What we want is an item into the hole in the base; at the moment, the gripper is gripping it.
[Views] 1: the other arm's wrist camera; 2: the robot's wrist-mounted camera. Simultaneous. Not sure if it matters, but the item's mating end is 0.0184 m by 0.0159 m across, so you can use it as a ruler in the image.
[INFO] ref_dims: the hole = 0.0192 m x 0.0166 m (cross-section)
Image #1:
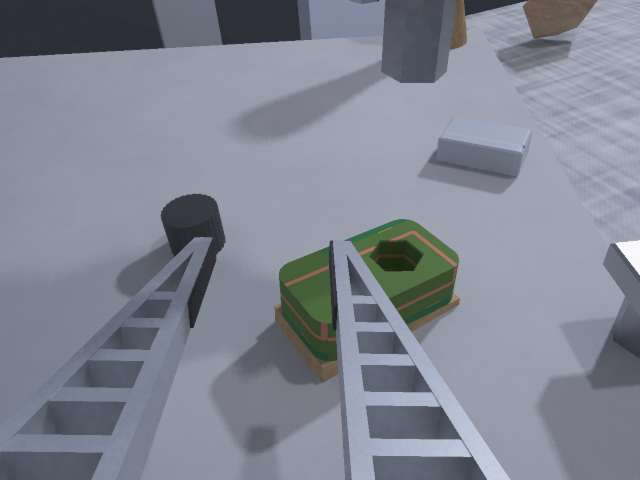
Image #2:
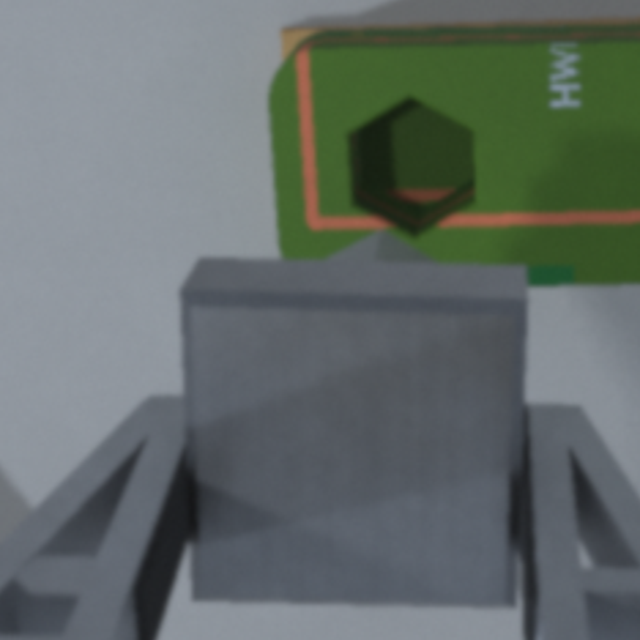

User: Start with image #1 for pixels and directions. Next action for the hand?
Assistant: Roll the item 3.0° counterclockwise, as seen from its tail end. Then slide it straight in.
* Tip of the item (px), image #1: (413, 71)
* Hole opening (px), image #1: (396, 255)
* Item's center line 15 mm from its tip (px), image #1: (419, 16)
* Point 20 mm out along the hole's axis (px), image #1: (400, 208)
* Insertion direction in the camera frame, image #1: [0.01, 0.79, 0.61]
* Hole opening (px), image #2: (413, 168)
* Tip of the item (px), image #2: (381, 322)
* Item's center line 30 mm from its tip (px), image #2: (357, 439)
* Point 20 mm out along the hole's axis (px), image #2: (406, 203)
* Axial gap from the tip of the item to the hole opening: 66.6 mm
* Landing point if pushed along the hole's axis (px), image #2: (412, 169)
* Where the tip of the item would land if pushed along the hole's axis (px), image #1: (396, 254)
